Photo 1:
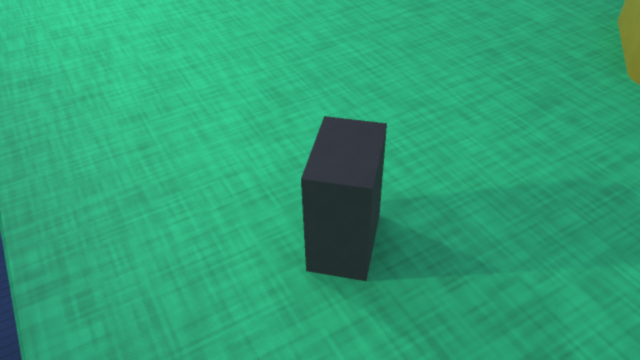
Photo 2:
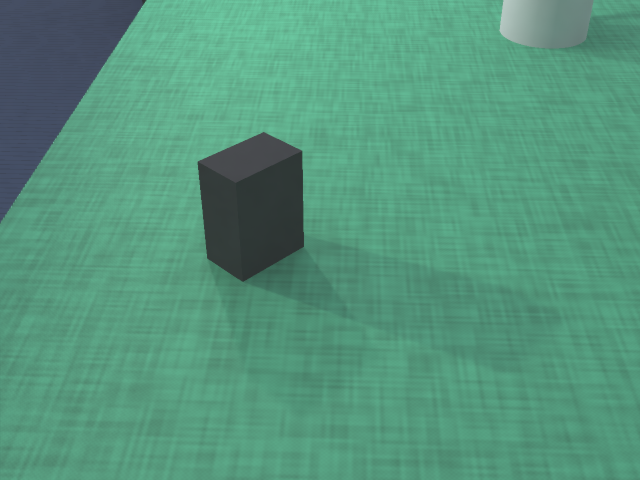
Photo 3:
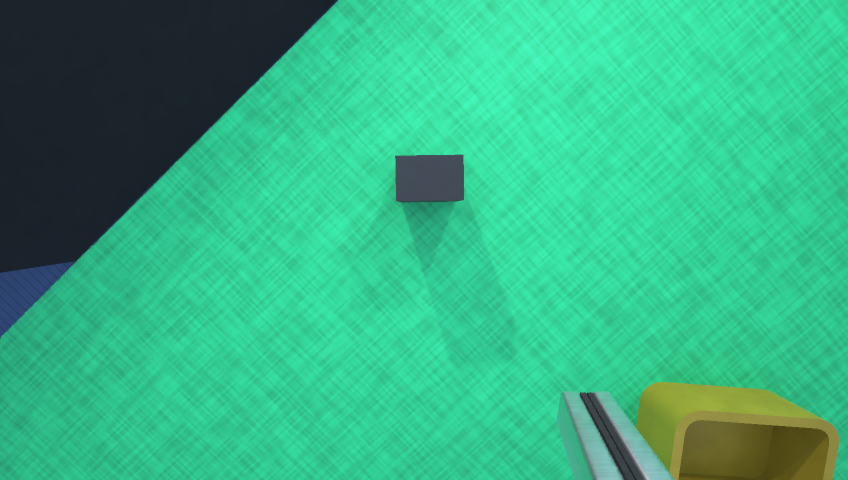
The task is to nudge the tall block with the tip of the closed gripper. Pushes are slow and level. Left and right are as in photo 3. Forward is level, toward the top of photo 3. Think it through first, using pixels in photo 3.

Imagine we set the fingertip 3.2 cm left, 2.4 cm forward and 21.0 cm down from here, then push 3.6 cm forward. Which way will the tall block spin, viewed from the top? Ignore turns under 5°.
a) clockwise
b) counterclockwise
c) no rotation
Center of mass: (428, 181)
Path: (429, 237) to (428, 191)
The line of the push goes through the center of mass.
That leaves almost no lever to turn it.
Answer: c
